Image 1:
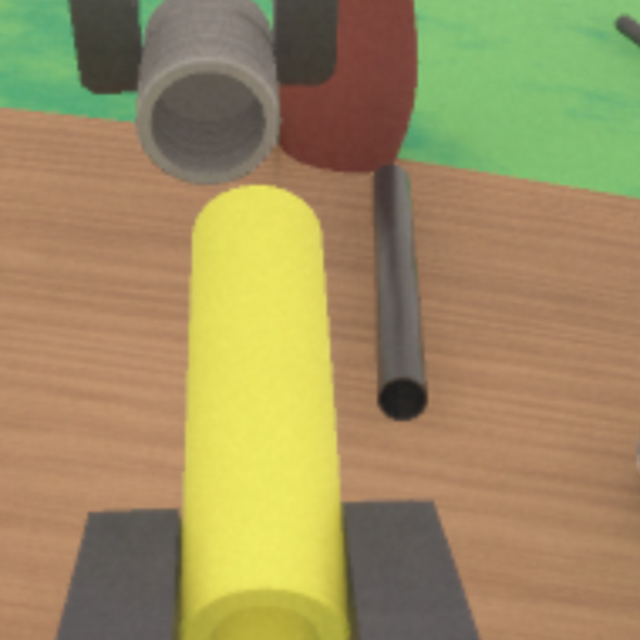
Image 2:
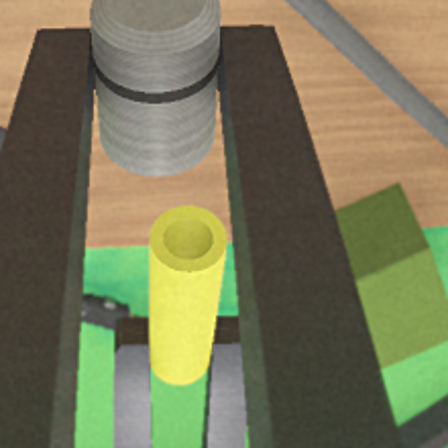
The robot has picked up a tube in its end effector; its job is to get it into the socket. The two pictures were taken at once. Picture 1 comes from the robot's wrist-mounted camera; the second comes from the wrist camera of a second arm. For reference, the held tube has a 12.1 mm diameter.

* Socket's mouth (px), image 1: (207, 123)
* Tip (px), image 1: (256, 239)
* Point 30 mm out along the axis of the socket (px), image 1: (207, 268)
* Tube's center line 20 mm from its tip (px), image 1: (259, 377)
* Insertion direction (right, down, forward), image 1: [-0.02, -0.66, 0.75]
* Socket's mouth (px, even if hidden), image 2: (157, 133)
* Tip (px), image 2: (188, 238)
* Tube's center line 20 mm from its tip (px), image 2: (184, 295)
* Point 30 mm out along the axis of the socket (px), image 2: (159, 256)
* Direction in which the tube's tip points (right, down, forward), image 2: [0.00, -0.68, -0.74]
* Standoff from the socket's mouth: 25.0 mm
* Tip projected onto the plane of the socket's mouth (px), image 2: (191, 132)
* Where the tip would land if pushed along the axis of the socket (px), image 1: (250, 122)
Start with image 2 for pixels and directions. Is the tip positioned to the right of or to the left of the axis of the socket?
Right
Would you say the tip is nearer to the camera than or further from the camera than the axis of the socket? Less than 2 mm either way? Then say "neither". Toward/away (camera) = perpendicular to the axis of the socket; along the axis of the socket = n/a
neither
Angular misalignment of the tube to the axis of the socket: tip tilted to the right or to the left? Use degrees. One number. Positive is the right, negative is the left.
1.1
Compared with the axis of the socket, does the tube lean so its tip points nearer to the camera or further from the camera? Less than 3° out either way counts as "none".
Nearer
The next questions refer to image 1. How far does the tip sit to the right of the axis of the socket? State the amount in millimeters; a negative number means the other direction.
4.6
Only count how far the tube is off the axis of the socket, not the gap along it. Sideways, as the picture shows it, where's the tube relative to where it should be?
Too far right
